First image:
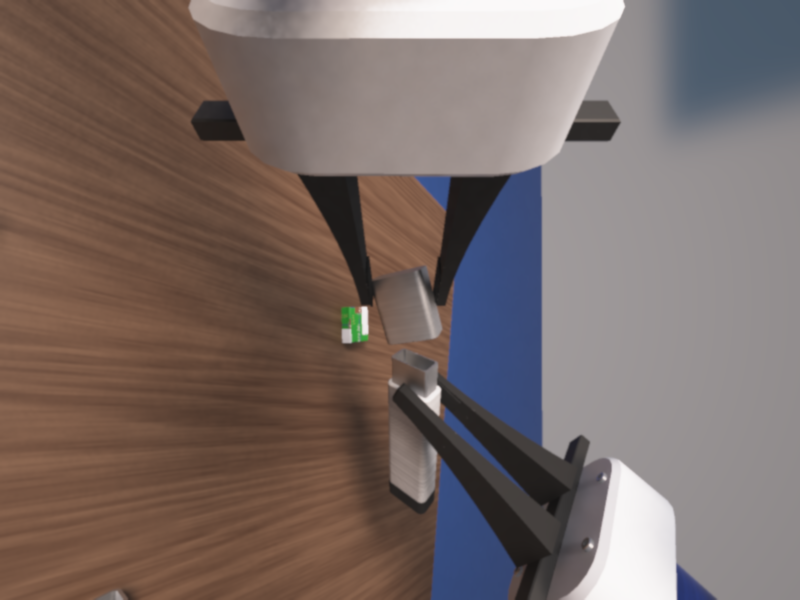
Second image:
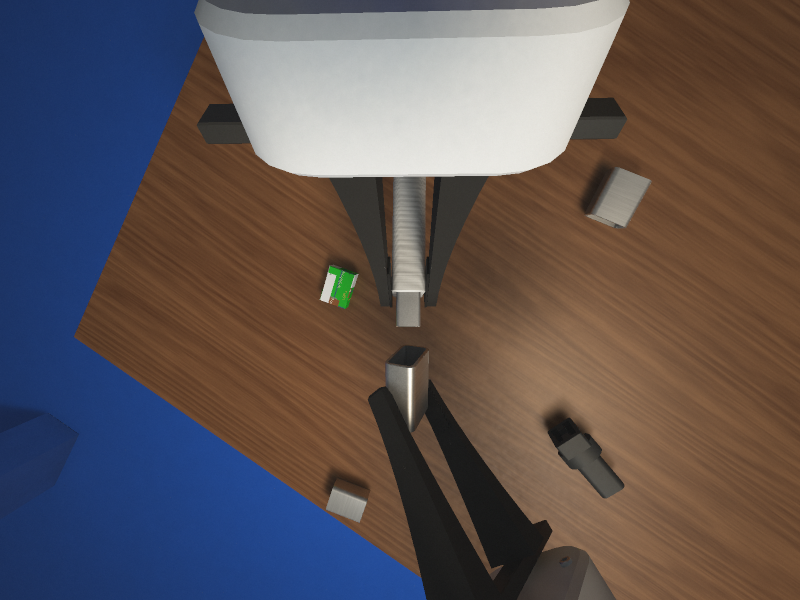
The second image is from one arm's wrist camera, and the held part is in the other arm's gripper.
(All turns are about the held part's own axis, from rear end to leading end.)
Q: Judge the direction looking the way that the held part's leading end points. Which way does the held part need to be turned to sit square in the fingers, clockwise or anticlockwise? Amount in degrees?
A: 19° anticlockwise

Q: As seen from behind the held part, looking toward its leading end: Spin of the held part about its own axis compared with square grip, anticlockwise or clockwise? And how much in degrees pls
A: 19° clockwise

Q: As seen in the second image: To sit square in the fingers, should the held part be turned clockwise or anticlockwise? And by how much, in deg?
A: 19° clockwise
